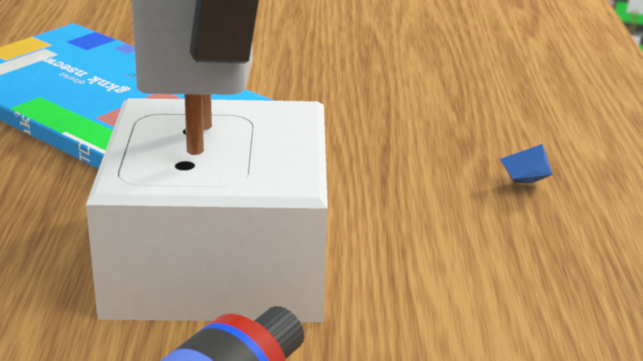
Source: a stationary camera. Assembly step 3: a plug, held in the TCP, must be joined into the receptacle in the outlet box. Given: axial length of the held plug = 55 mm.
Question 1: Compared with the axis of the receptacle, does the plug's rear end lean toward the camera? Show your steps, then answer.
Bottom at [199, 140]
20 mm back along its center line: [197, 64]
If it were straight, that would be at [197, 68]
The difference has a component of 4.3 px away from the camera
At about 1.59 px/mm, that's 4.3 / 1.59 = 2.7 mm
Its rear end leans asin(2.7 / 20) = 8° that way, so its bottom points toward the camera
So: no

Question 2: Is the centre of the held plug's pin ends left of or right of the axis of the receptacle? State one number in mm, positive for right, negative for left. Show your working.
Bottom at [199, 140], receptacle at [188, 148]
Gap along the axis ≈ 2.0 mm
Pushed straight in, it lands at [200, 146]
Its miss has a component of 11.4 px right
Scale that way ≈ 3.91 px/mm
Offset = 11.4 / 3.91 = 2.9 mm
So: 2.9
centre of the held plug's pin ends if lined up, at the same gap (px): [188, 141]
